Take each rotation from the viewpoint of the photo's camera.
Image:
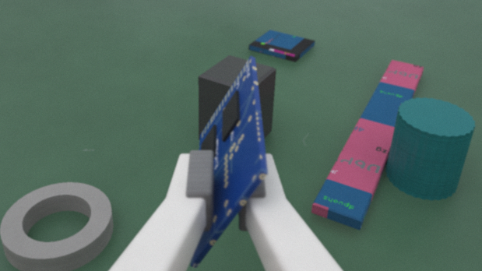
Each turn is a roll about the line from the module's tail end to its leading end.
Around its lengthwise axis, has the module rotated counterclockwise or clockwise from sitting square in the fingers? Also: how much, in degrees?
28.5 degrees clockwise
